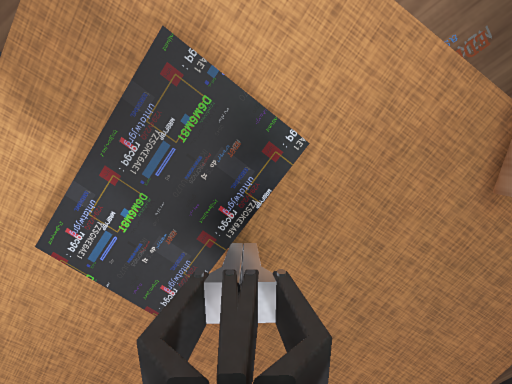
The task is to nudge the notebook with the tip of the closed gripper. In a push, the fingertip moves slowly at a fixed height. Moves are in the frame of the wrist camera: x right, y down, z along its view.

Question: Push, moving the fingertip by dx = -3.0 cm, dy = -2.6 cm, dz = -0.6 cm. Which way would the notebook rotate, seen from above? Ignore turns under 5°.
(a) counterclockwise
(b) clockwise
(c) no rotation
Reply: c
